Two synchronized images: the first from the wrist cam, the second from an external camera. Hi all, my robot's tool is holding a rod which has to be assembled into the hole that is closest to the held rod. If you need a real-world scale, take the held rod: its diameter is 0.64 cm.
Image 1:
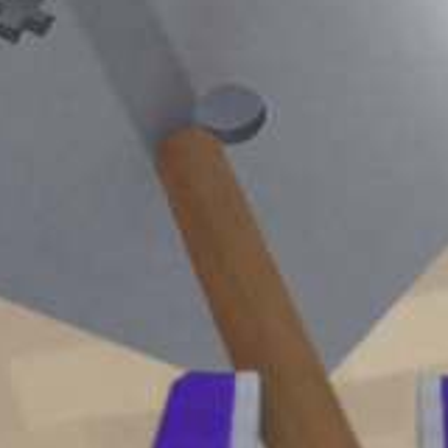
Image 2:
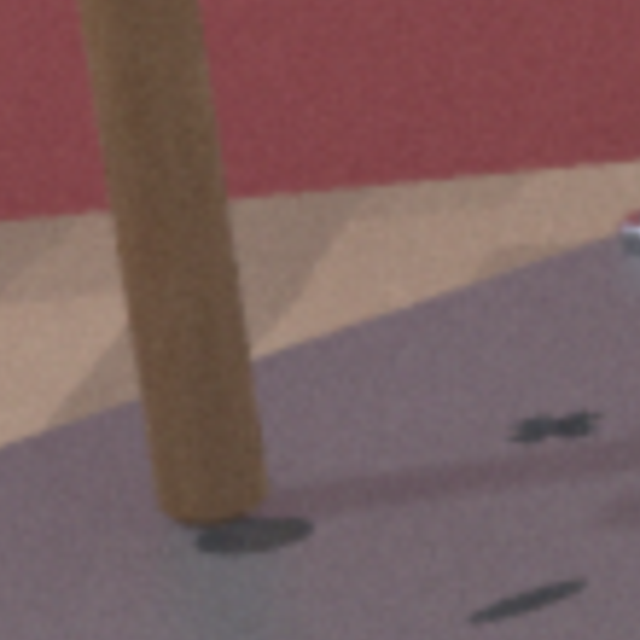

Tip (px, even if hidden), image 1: (187, 154)
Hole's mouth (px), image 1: (229, 115)
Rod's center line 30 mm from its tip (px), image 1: (277, 369)
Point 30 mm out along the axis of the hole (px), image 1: (265, 349)
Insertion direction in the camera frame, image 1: [-0.16, -0.57, 0.80]
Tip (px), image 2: (214, 505)
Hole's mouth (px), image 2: (254, 535)
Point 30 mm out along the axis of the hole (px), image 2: (181, 5)
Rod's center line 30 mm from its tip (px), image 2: (139, 9)
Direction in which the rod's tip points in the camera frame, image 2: [0.20, 0.83, 0.52]
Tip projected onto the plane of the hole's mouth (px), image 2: (216, 515)
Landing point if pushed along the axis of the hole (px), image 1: (186, 150)
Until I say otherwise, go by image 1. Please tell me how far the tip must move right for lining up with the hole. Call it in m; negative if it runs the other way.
0.0043
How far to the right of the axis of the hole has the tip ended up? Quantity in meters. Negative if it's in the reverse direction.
-0.0043
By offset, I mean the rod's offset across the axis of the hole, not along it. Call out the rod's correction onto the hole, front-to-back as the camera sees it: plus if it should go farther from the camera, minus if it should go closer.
-3.3 mm
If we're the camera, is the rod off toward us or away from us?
away from us
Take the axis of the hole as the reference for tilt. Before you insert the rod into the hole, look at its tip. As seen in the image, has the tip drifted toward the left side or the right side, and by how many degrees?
The left side, 10 degrees
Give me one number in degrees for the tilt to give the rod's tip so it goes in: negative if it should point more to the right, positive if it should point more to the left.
-10°
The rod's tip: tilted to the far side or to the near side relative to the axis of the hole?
Far side
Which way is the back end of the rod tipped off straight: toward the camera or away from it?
The back end is tipped toward the camera.
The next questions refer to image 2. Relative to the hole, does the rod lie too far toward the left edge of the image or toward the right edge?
It lies too far toward the left edge.
